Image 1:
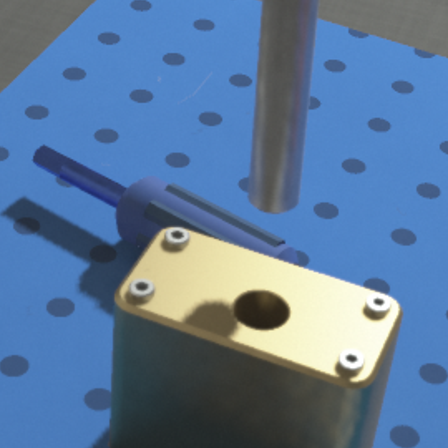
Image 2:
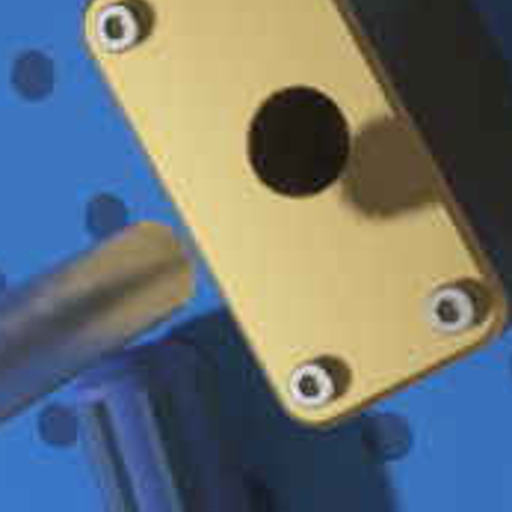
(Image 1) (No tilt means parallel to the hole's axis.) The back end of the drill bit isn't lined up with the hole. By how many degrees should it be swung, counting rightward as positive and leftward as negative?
+2°
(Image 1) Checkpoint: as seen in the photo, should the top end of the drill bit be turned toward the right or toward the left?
right
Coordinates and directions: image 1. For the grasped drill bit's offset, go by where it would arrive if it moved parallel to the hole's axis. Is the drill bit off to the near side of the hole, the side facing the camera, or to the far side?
far
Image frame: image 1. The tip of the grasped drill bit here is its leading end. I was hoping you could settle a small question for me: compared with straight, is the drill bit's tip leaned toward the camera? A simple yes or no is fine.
Yes
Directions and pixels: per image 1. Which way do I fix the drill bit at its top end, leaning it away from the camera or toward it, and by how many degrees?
Toward the camera, 6°
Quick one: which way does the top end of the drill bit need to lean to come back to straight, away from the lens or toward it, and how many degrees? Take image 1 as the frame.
Toward the lens, 6°
